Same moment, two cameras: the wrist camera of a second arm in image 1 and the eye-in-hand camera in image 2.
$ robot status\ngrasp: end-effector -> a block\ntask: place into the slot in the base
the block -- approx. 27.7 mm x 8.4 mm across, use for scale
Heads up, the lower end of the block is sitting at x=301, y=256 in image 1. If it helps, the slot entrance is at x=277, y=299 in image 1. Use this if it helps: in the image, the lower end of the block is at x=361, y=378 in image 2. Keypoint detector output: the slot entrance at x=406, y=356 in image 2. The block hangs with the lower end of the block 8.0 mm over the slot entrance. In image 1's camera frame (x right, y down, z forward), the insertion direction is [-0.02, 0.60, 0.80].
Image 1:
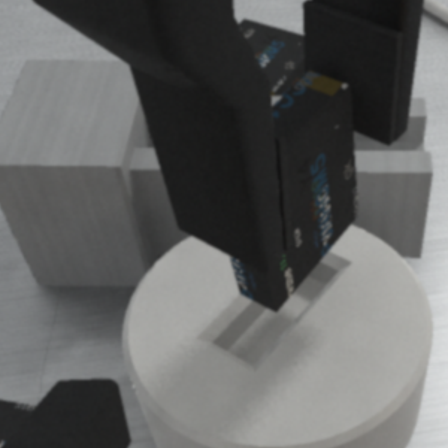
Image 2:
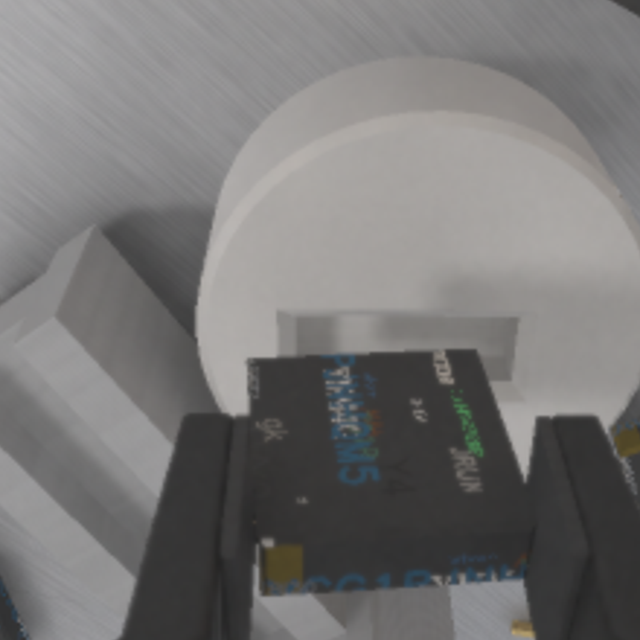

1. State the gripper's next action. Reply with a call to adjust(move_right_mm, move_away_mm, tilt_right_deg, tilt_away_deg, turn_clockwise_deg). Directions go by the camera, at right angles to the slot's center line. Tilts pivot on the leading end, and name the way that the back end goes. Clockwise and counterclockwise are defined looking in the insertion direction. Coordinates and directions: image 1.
adjust(-5.3, -3.7, 5, 3, 0)
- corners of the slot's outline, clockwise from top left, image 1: x=299, y=244, x=339, y=264, x=252, y=360, x=210, y=336
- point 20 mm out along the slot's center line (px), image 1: x=270, y=226
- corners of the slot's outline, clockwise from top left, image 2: x=292, y=323, x=521, y=325, x=513, y=389, x=293, y=388
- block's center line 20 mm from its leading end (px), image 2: x=383, y=484
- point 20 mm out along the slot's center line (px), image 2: x=418, y=449
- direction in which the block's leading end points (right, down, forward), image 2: [-0.09, -0.65, 0.75]
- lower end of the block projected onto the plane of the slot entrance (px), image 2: x=359, y=344
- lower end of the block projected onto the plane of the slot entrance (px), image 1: x=302, y=283
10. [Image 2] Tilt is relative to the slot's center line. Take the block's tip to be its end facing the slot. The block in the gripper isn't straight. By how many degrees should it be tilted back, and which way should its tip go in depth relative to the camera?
2°, tip away from the camera
